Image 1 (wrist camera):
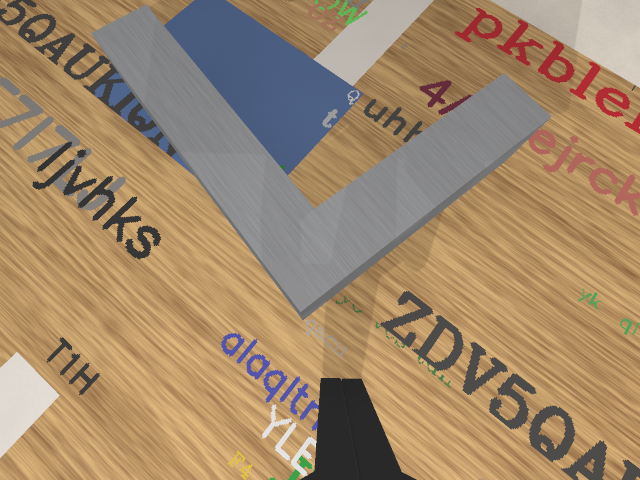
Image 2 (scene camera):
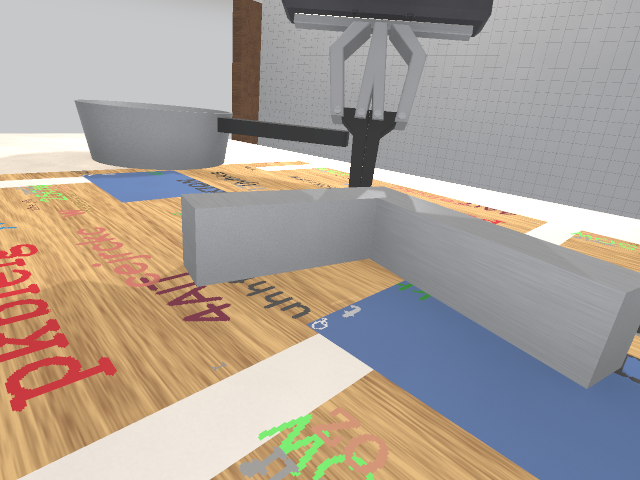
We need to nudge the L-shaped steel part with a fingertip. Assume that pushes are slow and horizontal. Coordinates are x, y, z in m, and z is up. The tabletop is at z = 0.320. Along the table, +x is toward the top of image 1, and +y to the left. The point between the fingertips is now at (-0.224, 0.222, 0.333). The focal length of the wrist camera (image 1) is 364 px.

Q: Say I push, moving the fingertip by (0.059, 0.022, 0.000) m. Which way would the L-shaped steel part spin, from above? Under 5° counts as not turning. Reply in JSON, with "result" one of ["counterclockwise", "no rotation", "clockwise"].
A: {"result": "clockwise"}
